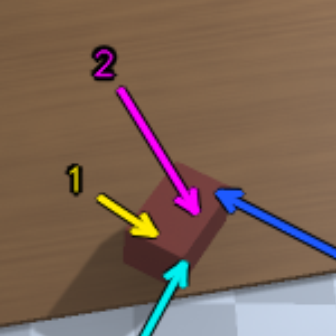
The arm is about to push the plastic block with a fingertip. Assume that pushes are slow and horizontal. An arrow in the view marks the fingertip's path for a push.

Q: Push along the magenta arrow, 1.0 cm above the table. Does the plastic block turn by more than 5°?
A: Yes
